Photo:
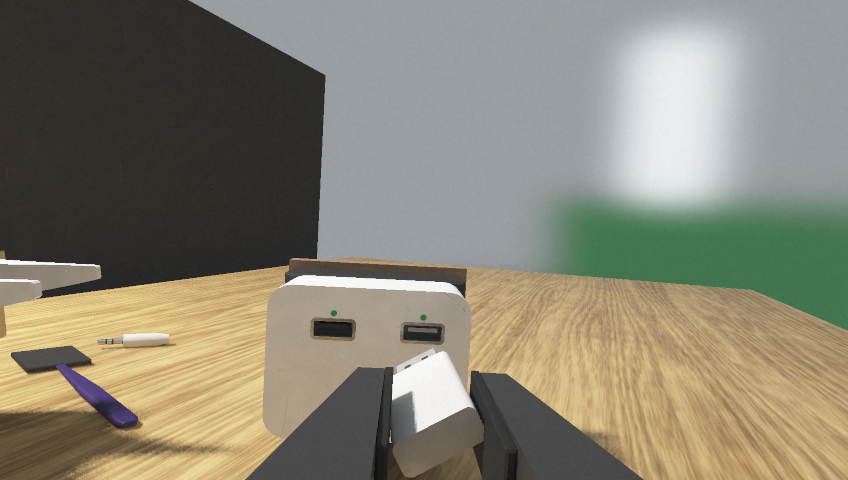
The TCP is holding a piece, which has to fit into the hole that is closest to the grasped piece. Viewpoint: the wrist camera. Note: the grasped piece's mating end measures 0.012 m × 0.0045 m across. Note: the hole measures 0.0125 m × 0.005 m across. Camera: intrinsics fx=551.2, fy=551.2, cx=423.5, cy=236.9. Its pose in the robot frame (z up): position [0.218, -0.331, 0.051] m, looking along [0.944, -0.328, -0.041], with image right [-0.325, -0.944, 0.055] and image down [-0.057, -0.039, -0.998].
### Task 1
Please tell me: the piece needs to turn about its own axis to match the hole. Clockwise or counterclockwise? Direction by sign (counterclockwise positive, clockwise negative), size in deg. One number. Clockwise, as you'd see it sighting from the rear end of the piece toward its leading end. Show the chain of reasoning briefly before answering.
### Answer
Across its leading end, its midline runs from (399, 373) to (437, 354)
Matched to the hole, that would run from (397, 363) to (439, 364)
So it's rolled about 29° counterclockwise
Final answer: -29
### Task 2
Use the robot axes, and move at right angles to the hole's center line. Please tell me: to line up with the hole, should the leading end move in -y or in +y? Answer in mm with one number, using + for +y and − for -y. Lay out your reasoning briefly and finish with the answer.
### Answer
Move right ≈ 2.0 mm, along [-0.29, -0.96, 0.05]
Move down in the image ≈ -3.8 mm, along [-0.02, -0.05, -1.00]
y: 2.0 × -0.96 + -3.8 × -0.05 = -1.7 mm
Final answer: -1.7
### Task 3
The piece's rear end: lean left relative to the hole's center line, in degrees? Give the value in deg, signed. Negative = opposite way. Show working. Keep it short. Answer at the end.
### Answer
Leading end at (418, 363)
50 mm back along its center line: (437, 433)
If it were straight, that would be at (424, 433)
The difference has a component of 12.8 px right
At about 5.12 px/mm, that's 12.8 / 5.12 = 2.5 mm
Its rear end leans asin(2.5 / 50) = 3° that way, so its leading end points left
Final answer: -3
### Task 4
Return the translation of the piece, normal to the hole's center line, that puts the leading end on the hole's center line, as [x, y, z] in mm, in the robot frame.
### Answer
[-0.5, -1.7, 3.9]
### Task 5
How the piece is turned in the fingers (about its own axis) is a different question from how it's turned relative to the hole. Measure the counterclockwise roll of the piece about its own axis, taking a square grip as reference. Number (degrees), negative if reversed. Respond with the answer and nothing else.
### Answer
+29
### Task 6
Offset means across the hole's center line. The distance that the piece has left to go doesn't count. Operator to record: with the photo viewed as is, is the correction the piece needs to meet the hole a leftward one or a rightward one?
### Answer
Rightward
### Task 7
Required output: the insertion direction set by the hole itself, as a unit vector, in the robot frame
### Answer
[0.96, -0.29, 0.00]
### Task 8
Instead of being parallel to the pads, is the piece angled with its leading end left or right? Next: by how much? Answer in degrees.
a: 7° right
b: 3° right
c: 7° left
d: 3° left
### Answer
d
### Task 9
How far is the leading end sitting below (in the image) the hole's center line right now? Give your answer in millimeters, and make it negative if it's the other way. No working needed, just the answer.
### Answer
+3.8
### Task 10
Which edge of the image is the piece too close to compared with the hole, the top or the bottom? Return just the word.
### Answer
bottom
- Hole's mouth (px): (422, 333)
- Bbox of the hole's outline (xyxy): [403, 324, 441, 341]
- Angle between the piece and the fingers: 3°
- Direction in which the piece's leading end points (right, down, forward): [-0.09, -0.05, 1.00]
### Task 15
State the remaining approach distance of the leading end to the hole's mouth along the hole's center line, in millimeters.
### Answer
Unclear from nearly end-on: roughly 12 to 32 mm. A look from the side would settle it.
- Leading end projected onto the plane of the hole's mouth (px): (416, 345)
